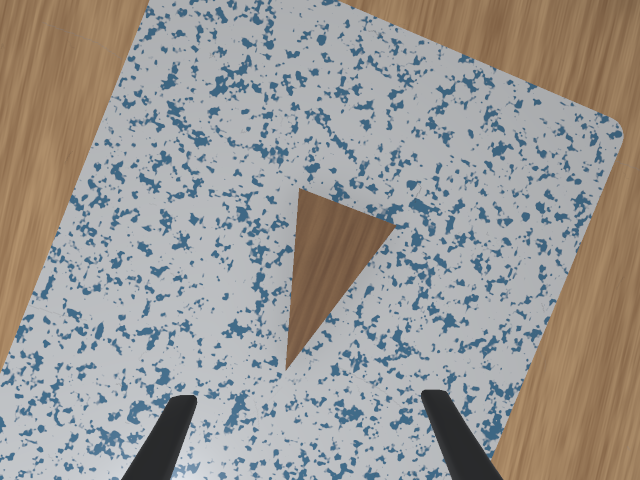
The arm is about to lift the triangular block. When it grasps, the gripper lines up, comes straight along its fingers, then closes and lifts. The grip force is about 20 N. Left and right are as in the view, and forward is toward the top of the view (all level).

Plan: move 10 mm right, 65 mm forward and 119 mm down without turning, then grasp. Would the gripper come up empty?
Yes.

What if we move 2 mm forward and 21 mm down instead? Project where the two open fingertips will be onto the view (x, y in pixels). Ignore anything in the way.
(216, 365) and (401, 361)

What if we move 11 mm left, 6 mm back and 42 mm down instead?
(197, 370) and (357, 366)

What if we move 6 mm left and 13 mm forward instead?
(172, 346) and (398, 342)
